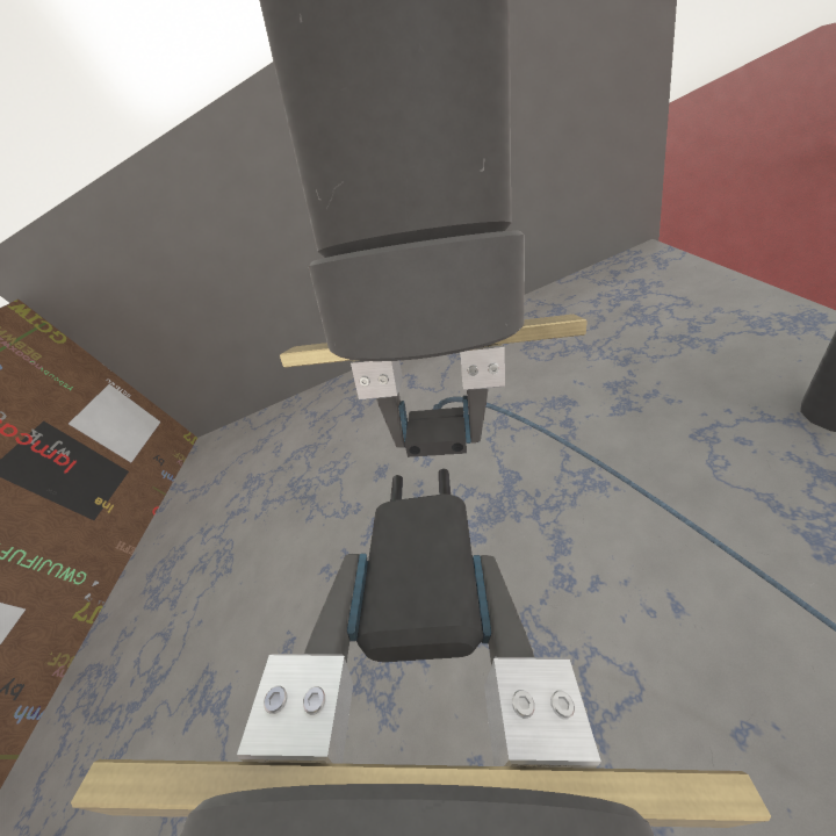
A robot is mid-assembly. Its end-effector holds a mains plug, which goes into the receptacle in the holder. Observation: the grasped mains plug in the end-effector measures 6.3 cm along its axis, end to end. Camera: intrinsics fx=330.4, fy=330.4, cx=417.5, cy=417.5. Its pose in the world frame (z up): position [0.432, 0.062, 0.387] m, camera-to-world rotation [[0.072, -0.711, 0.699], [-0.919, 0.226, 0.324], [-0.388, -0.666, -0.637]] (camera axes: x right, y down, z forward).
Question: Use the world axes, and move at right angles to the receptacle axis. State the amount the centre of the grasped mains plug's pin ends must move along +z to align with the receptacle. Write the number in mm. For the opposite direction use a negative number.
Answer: -1.4

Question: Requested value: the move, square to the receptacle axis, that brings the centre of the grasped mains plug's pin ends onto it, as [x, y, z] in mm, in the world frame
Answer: [0.2, -6.0, -1.4]

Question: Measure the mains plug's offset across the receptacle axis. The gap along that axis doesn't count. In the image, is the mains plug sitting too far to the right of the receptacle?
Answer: No

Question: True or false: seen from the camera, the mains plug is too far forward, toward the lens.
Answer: False

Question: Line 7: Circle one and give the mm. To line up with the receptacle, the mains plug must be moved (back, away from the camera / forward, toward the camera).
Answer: Forward, toward the camera, 1.1 mm

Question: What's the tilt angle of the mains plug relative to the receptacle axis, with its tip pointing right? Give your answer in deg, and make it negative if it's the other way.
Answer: -3

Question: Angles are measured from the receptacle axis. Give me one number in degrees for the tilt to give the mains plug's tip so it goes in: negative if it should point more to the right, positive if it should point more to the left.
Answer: -3°

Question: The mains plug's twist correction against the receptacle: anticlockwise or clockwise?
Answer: The twist correction is clockwise.

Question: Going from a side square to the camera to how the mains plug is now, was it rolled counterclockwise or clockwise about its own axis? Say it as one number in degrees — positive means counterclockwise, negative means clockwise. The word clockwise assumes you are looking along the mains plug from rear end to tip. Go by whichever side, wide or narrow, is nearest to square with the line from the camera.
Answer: 12

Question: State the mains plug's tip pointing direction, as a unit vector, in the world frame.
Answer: [0.98, 0.12, -0.14]

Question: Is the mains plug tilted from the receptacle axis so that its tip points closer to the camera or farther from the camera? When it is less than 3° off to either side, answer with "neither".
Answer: neither

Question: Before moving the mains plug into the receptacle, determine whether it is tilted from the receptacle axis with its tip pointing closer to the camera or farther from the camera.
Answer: farther

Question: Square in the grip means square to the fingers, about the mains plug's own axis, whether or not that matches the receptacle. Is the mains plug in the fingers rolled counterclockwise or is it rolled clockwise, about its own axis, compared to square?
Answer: counterclockwise

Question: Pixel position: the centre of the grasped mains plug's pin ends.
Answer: (420, 474)

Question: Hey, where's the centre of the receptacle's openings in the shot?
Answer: (435, 448)

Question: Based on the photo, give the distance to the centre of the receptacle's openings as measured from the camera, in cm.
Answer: 14.7 cm

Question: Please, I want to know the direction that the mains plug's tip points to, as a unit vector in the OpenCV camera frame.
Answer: [0.01, -0.58, 0.81]

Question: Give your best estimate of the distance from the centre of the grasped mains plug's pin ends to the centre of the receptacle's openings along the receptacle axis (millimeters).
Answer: 14.9 mm

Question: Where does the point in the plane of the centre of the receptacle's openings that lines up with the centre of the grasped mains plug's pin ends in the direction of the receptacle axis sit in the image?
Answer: (422, 450)

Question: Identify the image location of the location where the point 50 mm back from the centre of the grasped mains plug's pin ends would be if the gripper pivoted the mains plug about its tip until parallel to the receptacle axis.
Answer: (411, 602)

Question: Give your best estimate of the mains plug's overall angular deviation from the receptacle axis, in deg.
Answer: 3°
